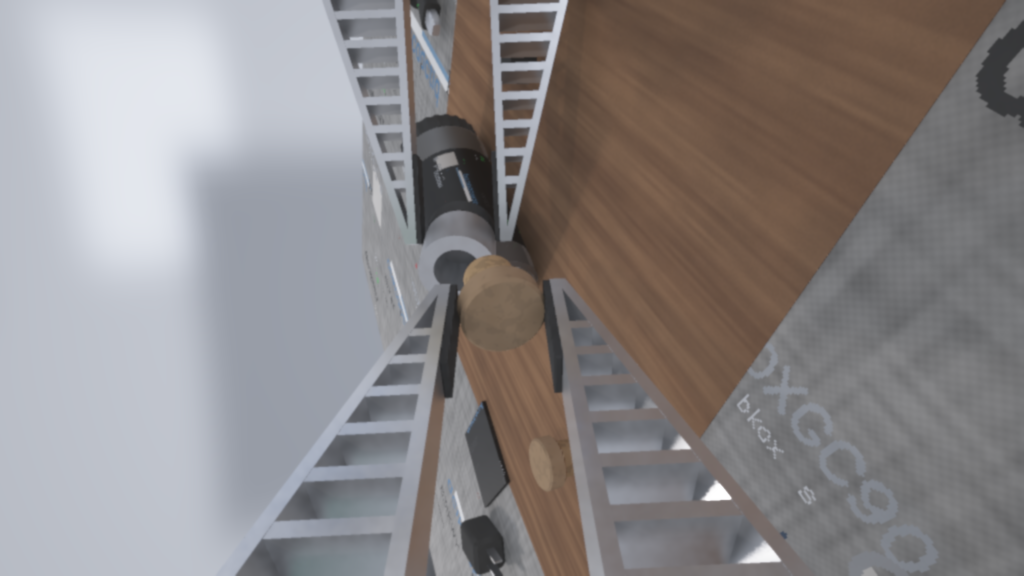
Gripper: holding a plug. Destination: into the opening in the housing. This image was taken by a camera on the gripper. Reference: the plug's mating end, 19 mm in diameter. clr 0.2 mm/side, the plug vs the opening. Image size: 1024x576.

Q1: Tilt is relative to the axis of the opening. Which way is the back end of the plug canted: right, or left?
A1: It's canted right.
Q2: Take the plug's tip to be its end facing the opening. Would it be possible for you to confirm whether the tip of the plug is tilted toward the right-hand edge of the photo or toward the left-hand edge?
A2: It is tilted toward the left-hand edge.
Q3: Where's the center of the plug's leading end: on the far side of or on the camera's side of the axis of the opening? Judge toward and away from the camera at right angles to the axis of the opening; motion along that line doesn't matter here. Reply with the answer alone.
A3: Camera's side
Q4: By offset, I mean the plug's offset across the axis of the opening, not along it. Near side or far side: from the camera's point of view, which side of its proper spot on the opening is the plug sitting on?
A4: Near side
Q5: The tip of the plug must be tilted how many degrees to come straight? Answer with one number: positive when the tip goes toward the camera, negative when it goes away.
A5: +2°
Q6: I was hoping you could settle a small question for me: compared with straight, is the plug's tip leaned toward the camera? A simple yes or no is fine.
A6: No
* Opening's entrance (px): x=457, y=270
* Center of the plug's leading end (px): x=488, y=277
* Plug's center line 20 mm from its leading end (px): x=501, y=309
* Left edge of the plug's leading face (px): x=463, y=278
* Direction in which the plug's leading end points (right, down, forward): [-0.23, -0.50, 0.84]
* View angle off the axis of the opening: 30°
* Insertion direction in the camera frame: [-0.03, -0.52, 0.85]
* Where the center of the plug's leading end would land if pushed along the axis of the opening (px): x=489, y=236
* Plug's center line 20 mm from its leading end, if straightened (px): x=488, y=310
